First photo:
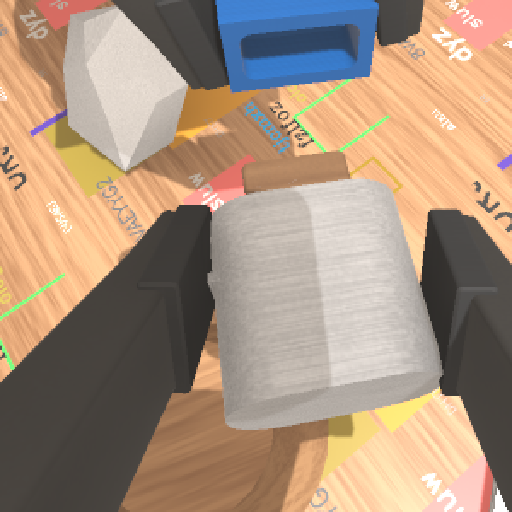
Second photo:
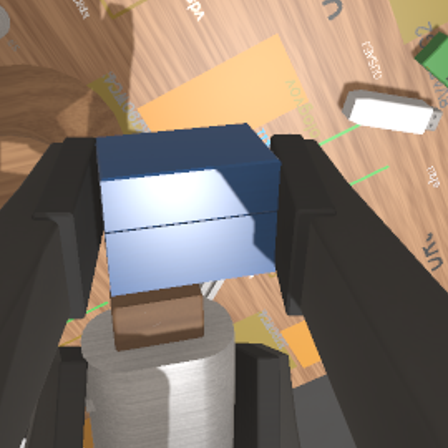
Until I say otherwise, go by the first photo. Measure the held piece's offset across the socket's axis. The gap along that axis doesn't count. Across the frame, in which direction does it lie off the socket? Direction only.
left
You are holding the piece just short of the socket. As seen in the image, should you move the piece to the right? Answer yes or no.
Yes
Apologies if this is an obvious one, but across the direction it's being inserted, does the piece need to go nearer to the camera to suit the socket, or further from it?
nearer
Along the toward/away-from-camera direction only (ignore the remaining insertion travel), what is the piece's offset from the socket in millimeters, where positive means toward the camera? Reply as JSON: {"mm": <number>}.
{"mm": -14}
